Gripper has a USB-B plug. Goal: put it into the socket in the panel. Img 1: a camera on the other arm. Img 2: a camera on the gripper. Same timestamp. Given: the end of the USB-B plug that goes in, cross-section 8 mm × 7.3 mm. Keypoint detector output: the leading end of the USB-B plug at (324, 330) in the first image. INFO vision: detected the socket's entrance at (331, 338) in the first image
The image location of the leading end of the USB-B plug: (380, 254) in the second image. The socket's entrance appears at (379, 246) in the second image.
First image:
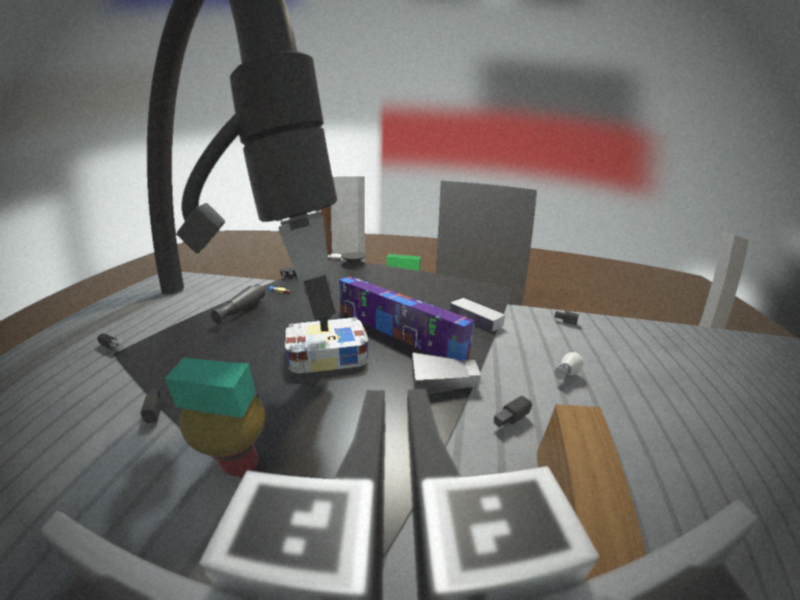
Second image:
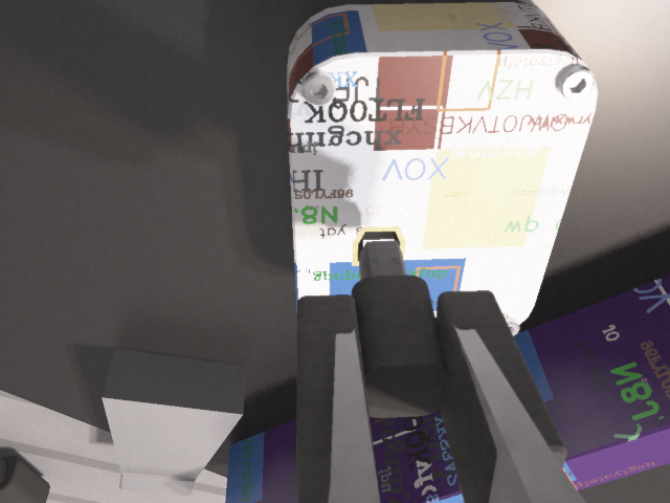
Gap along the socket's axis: 9.1 mm
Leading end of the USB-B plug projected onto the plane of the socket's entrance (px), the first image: (325, 339)
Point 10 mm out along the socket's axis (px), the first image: (330, 328)
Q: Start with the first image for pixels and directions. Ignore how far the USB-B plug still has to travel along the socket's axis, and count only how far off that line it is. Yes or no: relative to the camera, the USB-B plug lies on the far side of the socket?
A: No
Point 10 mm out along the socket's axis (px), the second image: (384, 280)
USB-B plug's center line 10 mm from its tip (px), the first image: (323, 319)
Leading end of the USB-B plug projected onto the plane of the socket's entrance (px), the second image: (375, 224)
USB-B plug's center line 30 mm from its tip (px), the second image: (402, 385)
